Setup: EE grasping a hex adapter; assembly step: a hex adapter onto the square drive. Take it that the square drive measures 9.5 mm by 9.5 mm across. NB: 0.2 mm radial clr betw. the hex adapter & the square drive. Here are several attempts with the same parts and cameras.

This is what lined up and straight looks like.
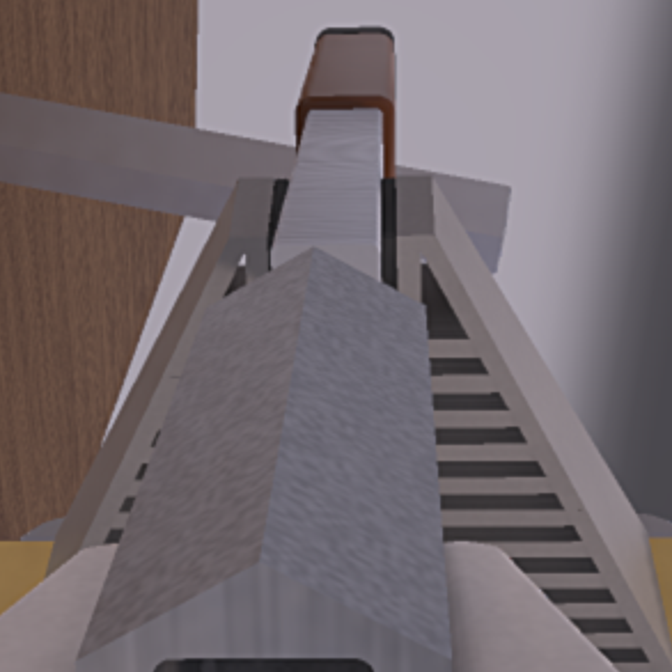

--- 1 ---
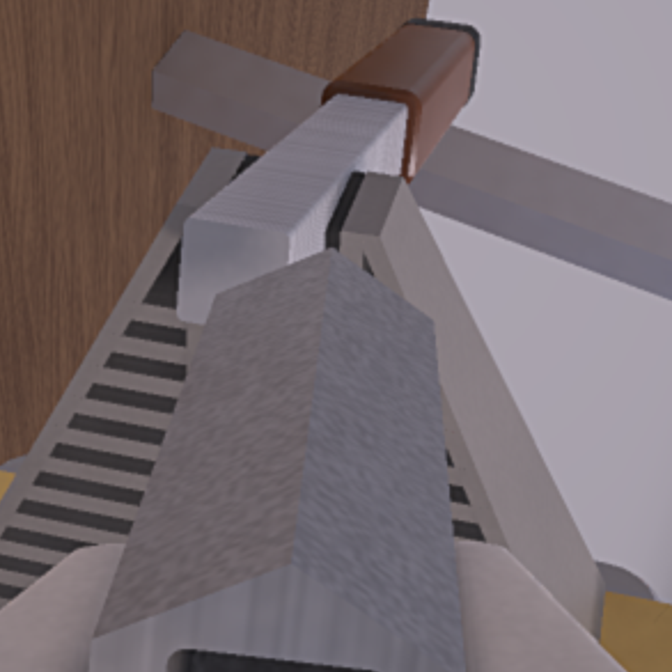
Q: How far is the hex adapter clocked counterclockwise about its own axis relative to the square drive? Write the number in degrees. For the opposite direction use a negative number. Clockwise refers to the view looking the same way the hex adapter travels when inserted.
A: -1

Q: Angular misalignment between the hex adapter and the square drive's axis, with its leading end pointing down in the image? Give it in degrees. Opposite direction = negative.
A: 0

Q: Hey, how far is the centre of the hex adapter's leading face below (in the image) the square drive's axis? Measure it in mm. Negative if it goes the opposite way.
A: 2.5
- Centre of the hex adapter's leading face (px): (318, 365)
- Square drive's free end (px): (232, 277)
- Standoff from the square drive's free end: 12.8 mm

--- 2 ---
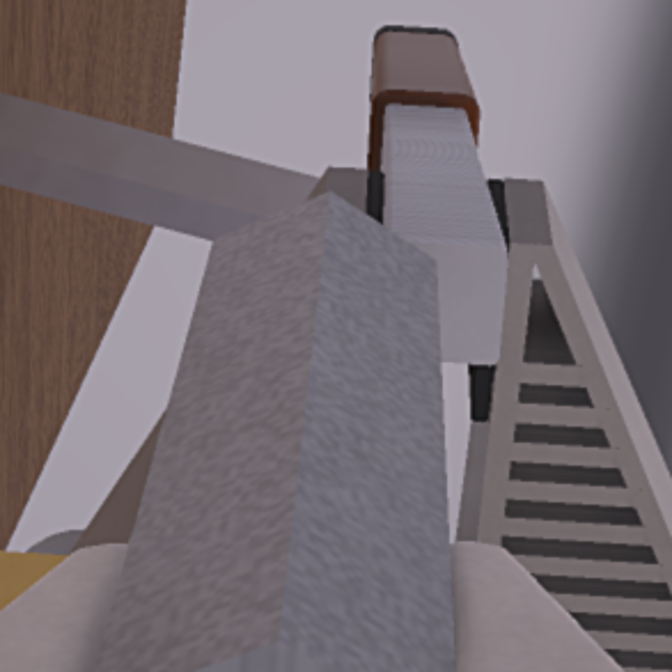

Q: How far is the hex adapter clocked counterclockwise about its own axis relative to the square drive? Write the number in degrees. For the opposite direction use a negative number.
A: -2

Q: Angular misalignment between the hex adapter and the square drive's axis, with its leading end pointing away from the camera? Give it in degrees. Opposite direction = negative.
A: -10

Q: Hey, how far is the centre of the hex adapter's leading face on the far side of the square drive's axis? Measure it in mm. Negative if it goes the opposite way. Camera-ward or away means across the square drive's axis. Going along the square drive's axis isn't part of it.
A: -0.4
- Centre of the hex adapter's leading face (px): (320, 305)
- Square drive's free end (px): (442, 303)
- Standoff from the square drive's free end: 1.8 mm
